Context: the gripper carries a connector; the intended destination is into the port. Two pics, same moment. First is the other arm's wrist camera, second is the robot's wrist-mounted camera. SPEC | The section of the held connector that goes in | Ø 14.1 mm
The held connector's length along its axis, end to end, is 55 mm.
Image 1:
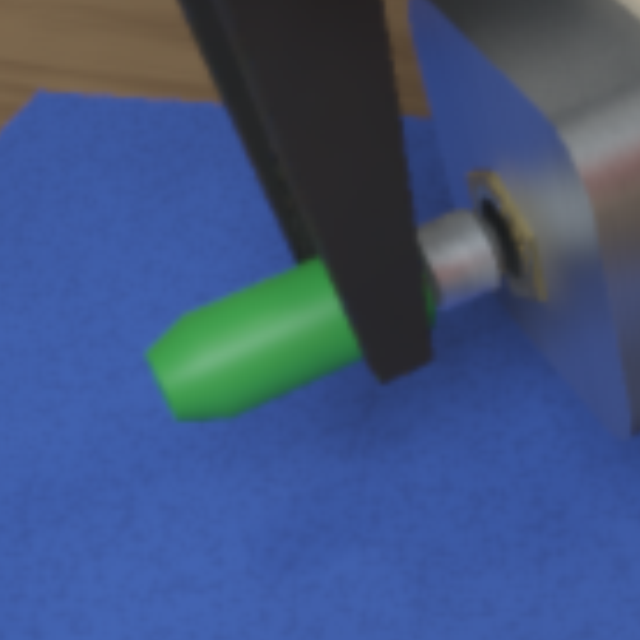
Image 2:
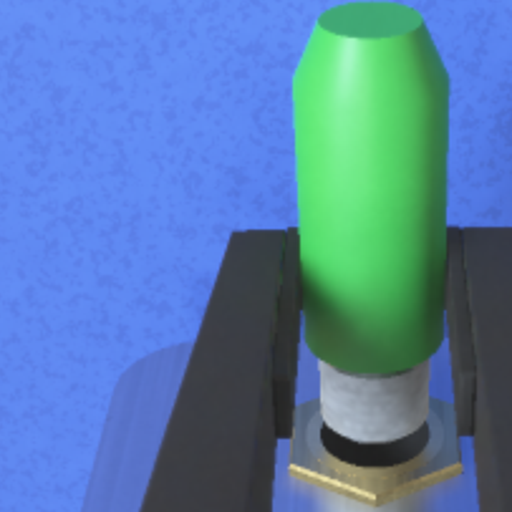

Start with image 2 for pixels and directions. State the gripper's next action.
It's lined up and straight, so slide it straight in.

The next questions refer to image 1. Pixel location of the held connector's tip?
[490, 242]

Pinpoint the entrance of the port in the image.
[501, 237]

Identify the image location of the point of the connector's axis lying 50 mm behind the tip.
[194, 372]

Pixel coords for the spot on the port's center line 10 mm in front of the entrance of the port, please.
[445, 262]

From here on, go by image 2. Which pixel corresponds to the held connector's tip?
[375, 420]

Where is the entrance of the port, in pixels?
[374, 433]

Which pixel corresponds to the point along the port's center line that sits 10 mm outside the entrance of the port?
[374, 371]

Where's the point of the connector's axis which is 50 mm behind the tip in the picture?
[370, 63]

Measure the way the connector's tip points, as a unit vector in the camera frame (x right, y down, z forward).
[0.02, 0.83, 0.55]

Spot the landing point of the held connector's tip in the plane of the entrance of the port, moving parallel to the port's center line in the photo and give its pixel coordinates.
[375, 432]

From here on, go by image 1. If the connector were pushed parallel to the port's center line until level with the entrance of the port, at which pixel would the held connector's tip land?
[501, 237]
